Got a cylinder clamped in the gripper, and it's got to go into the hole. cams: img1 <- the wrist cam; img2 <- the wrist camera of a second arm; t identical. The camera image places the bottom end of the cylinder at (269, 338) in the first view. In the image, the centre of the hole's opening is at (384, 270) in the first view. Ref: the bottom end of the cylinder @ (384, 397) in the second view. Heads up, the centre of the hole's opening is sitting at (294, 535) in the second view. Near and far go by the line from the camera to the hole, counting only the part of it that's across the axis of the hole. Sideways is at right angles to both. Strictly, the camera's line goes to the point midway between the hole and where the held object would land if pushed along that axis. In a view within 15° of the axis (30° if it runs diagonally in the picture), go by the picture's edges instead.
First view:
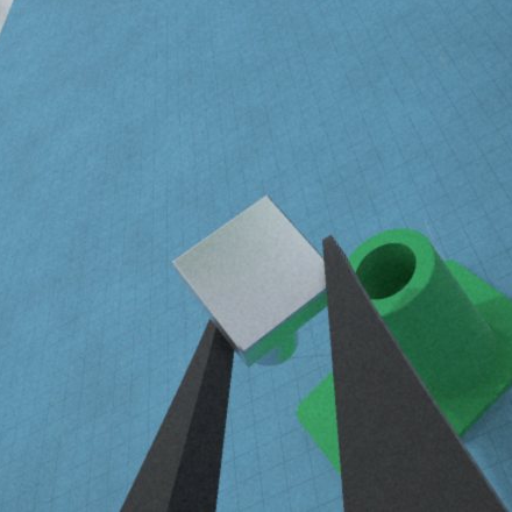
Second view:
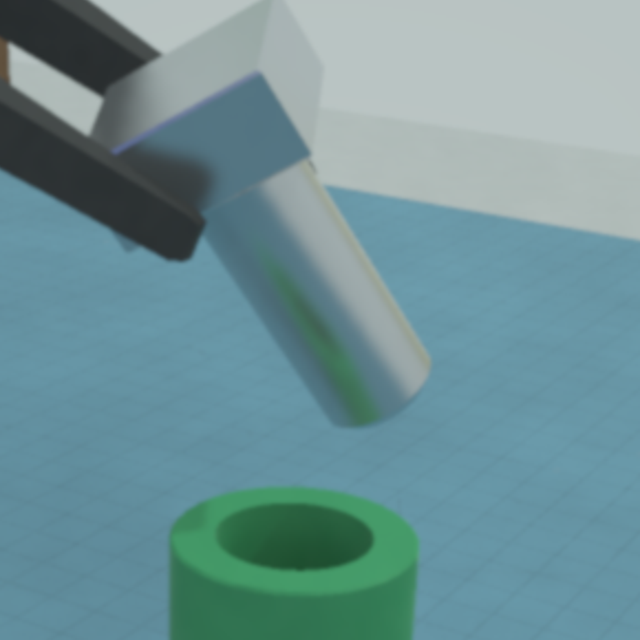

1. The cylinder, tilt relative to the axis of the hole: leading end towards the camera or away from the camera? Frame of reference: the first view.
Away

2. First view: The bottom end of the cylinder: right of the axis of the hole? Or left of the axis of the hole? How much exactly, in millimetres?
Left, 40.9 mm

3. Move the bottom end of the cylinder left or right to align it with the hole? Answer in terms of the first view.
Right

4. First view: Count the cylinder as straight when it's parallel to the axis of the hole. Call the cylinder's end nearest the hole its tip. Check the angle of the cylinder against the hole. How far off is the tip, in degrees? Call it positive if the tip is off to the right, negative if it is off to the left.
-14°

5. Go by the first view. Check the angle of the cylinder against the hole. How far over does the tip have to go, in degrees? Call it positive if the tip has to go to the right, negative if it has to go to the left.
+14°
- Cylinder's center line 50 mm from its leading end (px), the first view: (258, 281)
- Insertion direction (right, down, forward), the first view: [0.52, 0.62, 0.59]
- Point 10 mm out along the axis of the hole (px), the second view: (297, 466)
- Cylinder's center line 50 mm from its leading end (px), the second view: (208, 128)
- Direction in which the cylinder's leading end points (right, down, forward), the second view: [0.50, 0.69, 0.51]
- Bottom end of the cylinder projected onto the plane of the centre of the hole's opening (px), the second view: (382, 430)
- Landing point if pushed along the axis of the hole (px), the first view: (278, 347)

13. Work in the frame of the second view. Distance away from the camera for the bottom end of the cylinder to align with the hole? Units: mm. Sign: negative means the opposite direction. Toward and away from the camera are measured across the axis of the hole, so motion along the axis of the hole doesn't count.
-39.8

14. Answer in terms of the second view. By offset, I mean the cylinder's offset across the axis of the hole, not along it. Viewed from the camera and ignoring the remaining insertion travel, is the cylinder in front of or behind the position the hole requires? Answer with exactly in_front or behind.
behind
